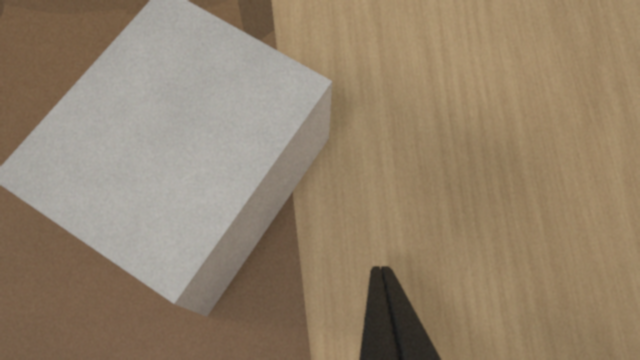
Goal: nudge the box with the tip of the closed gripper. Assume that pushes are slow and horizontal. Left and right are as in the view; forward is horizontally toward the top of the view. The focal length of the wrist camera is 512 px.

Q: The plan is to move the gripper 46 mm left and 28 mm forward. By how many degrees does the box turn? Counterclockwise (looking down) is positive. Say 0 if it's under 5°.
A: 0

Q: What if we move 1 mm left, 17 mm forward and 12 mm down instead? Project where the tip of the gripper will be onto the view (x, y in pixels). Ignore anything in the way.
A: (370, 219)
